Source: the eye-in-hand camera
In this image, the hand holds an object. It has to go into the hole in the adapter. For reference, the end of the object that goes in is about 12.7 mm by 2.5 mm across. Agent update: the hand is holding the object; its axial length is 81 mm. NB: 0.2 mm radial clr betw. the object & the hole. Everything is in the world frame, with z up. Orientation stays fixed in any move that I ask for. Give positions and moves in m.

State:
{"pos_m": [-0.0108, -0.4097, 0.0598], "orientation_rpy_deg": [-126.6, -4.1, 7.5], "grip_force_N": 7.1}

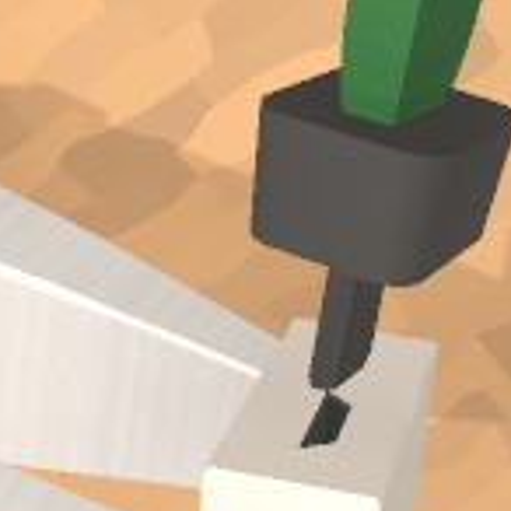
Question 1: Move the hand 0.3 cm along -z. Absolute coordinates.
[-0.0108, -0.4097, 0.0568]
